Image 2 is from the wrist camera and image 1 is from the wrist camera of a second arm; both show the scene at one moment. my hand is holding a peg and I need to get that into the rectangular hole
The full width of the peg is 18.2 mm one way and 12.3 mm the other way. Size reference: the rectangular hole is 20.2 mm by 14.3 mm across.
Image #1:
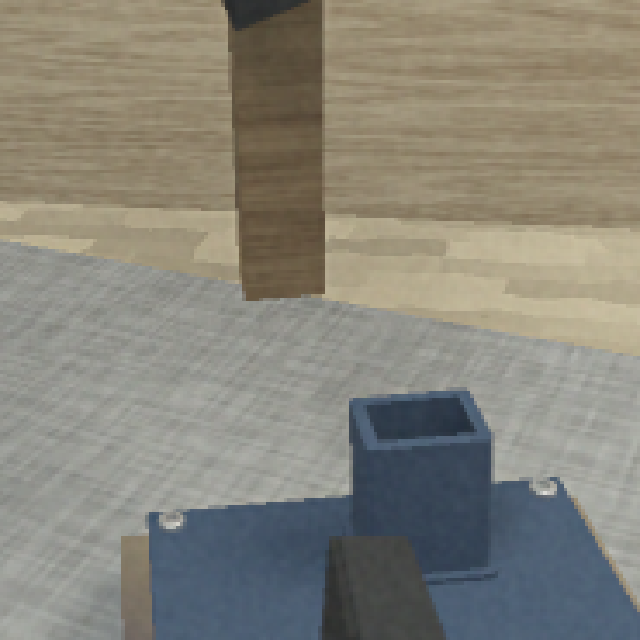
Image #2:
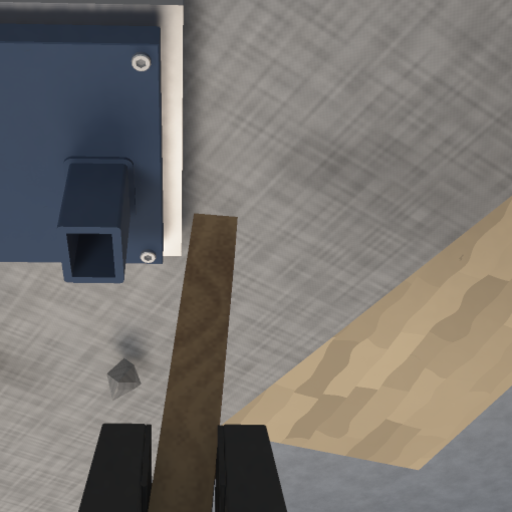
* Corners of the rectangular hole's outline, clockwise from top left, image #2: [66, 233], [111, 233], [115, 277], [72, 277]
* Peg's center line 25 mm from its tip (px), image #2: [206, 304]
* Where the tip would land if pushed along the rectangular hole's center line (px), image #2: [213, 204]
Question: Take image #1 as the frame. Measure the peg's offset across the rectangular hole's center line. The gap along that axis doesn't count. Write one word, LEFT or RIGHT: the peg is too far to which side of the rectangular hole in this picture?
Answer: LEFT
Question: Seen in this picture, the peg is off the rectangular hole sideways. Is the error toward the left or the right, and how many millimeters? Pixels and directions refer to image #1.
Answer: Toward the left, 29.2 mm
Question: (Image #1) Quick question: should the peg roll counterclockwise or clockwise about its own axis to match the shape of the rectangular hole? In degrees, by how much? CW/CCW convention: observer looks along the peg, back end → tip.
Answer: 0°
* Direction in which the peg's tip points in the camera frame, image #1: [0.06, 0.89, 0.46]
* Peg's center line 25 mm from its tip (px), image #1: [278, 187]
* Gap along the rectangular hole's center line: 0.0144 m
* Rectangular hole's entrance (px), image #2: [91, 256]
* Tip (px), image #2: [214, 238]
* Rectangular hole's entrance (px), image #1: [419, 418]
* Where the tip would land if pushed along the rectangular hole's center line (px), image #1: [283, 339]
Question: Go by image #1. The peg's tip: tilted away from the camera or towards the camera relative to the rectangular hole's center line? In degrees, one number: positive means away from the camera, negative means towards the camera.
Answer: 6
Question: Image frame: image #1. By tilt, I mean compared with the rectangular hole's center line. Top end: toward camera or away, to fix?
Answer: away
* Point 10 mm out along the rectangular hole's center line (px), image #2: [88, 279]
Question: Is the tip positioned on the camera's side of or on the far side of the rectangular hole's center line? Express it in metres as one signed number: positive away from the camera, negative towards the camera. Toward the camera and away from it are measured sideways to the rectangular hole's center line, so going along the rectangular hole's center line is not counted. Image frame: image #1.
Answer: 0.0340
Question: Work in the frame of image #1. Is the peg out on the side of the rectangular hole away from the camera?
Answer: Yes
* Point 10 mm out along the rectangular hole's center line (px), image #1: [419, 376]
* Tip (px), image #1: [281, 283]
